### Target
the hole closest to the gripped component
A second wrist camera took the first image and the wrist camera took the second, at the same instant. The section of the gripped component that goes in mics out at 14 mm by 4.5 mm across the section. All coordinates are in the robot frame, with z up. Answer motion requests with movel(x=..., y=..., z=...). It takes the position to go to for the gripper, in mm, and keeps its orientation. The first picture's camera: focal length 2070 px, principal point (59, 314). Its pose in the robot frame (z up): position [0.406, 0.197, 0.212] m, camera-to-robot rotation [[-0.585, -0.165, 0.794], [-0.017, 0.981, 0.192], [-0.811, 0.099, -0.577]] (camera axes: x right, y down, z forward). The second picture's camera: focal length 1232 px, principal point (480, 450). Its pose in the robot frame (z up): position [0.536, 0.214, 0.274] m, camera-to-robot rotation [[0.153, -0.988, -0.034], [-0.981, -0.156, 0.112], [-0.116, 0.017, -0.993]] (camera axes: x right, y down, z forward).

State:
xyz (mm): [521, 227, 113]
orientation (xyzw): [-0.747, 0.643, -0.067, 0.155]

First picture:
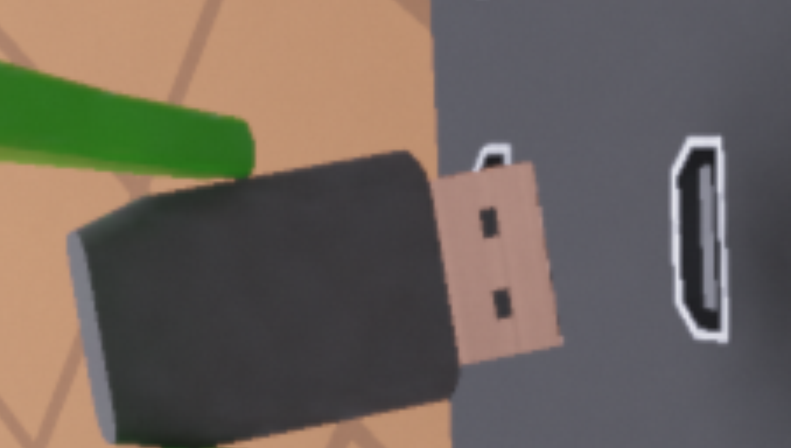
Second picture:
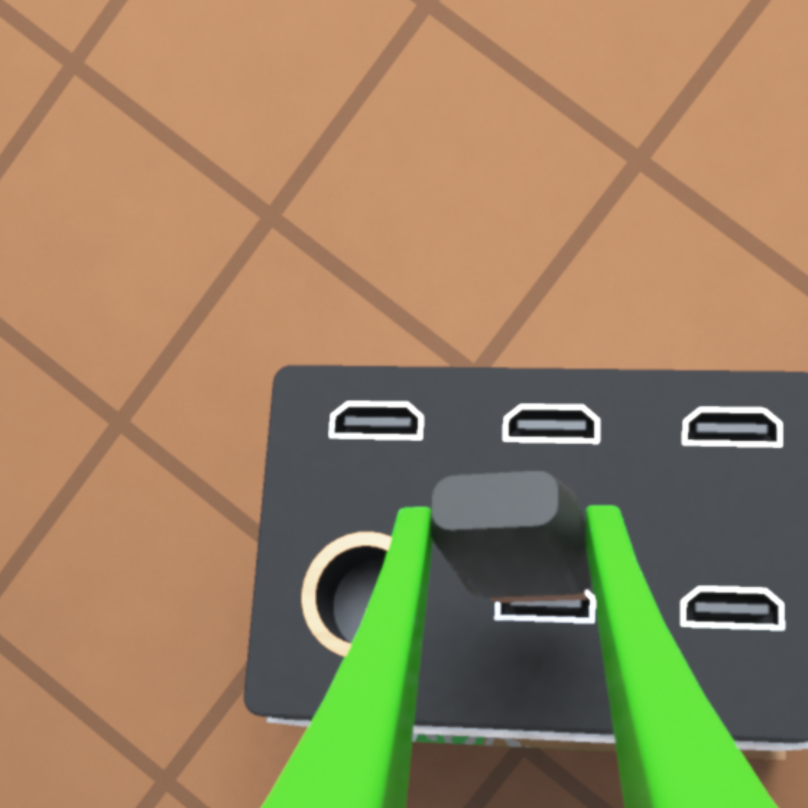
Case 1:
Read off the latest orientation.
[-0.747, 0.643, -0.067, 0.155]
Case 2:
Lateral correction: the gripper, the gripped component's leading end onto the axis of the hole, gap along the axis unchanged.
movel(x=521, y=227, z=113)
